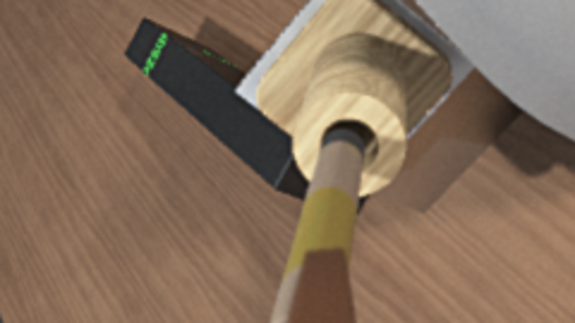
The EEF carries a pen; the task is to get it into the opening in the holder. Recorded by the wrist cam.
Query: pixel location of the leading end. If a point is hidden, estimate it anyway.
[343, 149]
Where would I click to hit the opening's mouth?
[349, 145]
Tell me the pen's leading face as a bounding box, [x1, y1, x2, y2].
[325, 132, 360, 166]
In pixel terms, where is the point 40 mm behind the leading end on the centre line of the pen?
[328, 219]
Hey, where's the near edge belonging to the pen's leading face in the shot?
[345, 132]
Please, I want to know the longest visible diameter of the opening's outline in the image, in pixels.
60 px
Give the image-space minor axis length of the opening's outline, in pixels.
54 px
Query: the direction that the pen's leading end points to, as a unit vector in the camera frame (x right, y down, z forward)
[0.10, -0.31, 0.95]
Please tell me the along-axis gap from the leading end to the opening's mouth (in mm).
2 mm
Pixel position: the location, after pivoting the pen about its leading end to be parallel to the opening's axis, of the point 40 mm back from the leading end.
[327, 239]
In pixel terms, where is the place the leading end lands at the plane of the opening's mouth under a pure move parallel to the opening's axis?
[343, 146]
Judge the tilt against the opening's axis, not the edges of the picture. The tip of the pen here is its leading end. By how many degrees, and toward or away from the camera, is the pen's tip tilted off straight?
5.6 degrees, away from the camera.
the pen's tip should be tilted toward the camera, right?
yes
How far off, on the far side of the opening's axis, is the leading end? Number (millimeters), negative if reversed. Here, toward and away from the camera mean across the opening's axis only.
0
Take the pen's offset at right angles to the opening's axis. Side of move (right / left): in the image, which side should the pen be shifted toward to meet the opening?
Right
